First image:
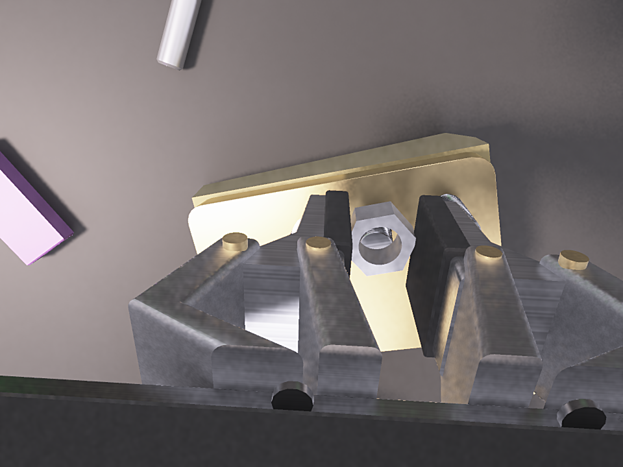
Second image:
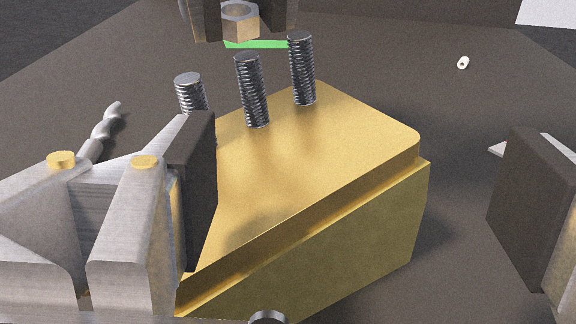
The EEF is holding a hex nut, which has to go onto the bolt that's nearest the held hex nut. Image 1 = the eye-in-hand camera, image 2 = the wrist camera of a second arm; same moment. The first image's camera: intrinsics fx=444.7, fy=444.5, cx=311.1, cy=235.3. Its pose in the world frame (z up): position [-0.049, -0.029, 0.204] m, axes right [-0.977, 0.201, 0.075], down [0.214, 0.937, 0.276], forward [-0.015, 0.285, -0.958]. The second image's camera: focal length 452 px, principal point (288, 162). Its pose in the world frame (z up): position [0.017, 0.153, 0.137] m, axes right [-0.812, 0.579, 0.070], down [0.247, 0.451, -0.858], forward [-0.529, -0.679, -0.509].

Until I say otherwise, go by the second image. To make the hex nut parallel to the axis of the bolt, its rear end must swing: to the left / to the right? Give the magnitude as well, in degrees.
7° left
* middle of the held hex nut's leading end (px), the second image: (237, 31)
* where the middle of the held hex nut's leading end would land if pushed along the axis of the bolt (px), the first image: (376, 224)
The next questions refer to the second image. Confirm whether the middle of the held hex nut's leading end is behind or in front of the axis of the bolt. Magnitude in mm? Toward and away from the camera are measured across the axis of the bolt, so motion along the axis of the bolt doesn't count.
6.8 mm behind
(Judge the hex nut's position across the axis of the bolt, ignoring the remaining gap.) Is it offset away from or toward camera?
Away
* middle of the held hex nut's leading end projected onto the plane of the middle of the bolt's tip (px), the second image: (240, 48)
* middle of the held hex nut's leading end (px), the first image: (377, 231)
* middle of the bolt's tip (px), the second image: (246, 55)
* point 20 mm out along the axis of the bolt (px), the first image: (376, 275)
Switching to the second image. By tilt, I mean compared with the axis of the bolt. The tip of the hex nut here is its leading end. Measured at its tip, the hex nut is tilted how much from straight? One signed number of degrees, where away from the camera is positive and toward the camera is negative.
+7°
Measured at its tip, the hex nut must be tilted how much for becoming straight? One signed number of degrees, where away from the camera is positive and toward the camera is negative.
-7°
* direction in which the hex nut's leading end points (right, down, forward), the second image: [-0.04, 0.73, 0.69]
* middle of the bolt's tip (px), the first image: (375, 247)
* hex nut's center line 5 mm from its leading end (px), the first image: (378, 239)
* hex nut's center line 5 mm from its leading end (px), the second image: (236, 19)
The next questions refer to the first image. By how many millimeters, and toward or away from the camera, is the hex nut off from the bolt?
7.1 mm toward the camera.
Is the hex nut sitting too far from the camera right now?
No
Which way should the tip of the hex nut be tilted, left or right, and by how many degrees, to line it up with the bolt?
Right, 4 degrees
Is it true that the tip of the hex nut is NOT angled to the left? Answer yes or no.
no
